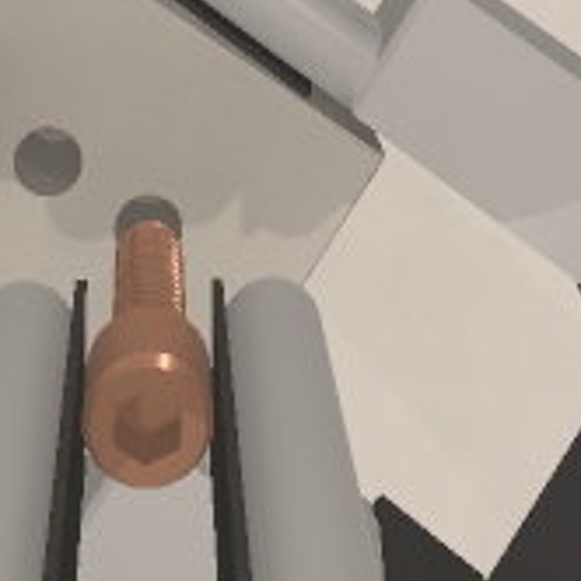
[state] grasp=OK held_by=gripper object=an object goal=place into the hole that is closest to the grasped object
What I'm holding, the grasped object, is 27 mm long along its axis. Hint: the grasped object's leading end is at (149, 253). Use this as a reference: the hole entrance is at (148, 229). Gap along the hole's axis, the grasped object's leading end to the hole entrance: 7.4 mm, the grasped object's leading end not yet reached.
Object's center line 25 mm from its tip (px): (148, 409)
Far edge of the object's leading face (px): (149, 287)
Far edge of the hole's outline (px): (148, 264)
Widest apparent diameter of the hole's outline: 70 px
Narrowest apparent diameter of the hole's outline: 68 px
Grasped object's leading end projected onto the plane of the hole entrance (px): (149, 217)
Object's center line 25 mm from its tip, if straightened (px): (149, 409)
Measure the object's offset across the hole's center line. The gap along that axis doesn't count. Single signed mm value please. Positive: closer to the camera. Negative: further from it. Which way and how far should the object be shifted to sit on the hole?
-1.4
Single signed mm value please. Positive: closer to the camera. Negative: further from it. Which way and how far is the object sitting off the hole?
1.4
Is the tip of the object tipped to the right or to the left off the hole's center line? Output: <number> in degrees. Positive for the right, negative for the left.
0
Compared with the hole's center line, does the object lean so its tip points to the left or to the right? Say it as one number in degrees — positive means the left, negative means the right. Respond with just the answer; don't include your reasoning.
0
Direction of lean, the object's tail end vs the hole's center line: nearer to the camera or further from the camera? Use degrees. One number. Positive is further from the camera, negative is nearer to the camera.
0
